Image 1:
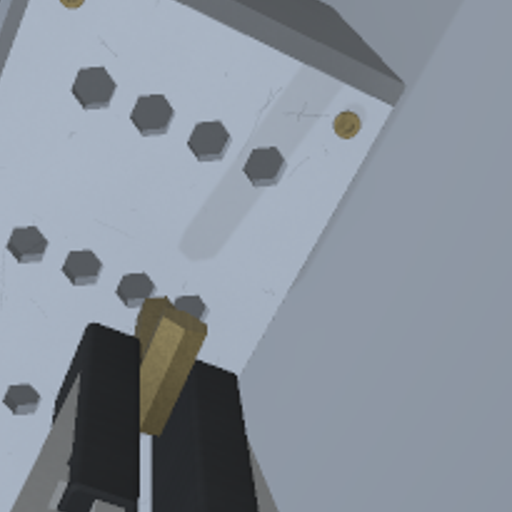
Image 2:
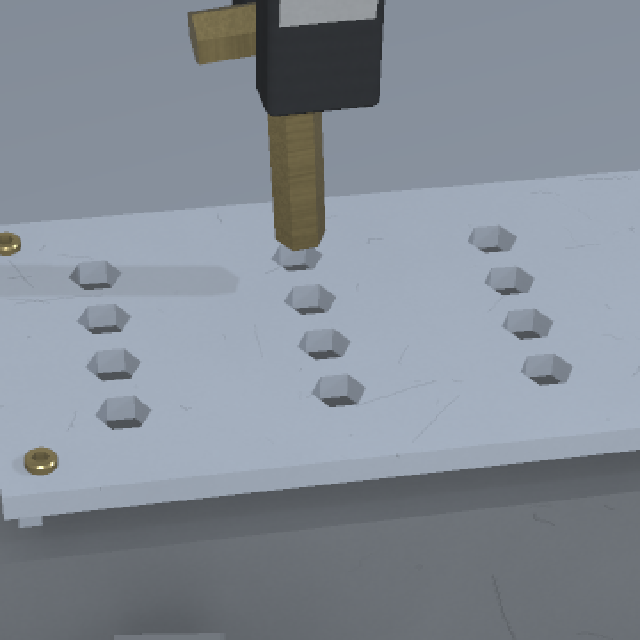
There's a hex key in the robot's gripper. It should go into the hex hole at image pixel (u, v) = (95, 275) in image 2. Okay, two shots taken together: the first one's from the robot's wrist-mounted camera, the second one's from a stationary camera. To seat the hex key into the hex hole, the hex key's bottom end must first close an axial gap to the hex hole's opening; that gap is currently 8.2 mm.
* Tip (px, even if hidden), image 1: (158,314)
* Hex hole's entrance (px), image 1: (265,167)
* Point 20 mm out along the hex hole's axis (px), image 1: (278,207)
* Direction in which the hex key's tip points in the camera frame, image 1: [0.05, -0.42, 0.91]
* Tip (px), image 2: (300,236)
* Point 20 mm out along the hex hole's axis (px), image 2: (89,156)
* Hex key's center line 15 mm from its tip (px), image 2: (296,152)
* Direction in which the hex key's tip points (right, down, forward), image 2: [0.00, 0.68, 0.73]
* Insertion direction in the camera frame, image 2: [-0.05, 0.75, 0.66]
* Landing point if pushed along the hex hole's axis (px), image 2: (299,284)
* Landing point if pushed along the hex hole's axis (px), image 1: (157,294)
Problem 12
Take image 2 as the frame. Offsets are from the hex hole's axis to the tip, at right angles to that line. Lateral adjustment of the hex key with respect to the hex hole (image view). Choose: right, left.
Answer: Left
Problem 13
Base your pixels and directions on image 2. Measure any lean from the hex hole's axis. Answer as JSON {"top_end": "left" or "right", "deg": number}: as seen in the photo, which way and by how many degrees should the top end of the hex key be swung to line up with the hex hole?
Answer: {"top_end": "right", "deg": 3}
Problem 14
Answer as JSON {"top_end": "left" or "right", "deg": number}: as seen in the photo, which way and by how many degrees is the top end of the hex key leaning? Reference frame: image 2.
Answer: {"top_end": "left", "deg": 3}
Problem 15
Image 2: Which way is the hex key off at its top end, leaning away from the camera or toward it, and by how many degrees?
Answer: Toward the camera, 5°
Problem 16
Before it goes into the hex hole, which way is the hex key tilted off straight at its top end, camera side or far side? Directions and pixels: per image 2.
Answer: Camera side
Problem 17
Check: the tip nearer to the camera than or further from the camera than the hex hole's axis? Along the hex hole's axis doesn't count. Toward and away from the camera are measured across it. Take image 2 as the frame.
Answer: Nearer
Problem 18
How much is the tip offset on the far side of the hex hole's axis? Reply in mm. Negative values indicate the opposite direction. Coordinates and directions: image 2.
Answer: -2.3
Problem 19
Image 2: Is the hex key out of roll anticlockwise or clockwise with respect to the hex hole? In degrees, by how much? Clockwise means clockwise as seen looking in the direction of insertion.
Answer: Anticlockwise, 2°
